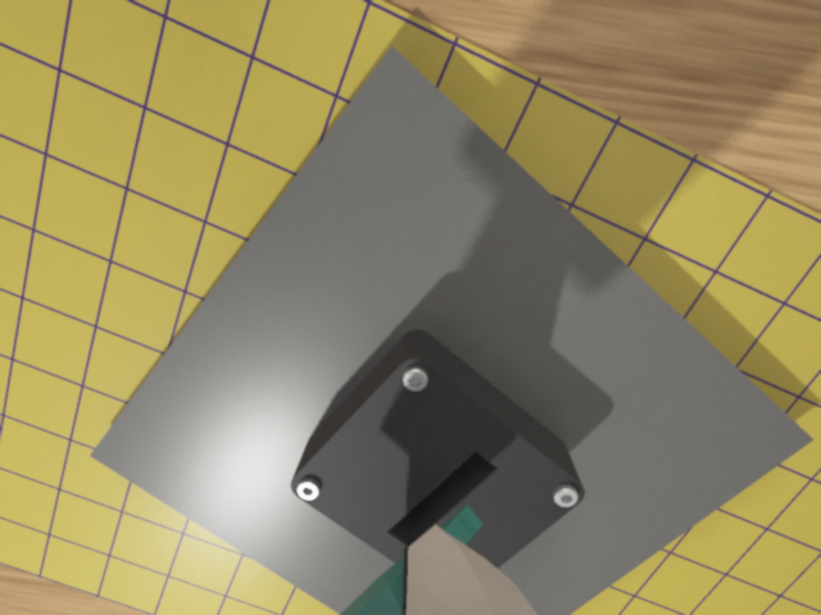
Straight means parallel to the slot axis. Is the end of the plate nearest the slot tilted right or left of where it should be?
right
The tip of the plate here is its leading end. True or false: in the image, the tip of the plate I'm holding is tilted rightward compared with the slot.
True
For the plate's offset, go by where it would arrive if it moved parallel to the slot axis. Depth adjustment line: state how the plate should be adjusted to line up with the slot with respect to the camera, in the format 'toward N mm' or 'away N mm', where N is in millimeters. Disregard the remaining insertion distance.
toward 4.1 mm
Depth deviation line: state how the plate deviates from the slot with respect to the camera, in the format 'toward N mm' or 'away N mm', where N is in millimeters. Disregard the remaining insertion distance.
away 4.1 mm
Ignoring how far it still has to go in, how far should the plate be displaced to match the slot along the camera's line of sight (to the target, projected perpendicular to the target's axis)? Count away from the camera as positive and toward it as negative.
-4.1 mm
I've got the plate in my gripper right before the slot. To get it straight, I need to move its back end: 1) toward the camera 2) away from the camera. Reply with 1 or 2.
2
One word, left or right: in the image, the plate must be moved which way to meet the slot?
right
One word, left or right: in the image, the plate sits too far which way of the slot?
left
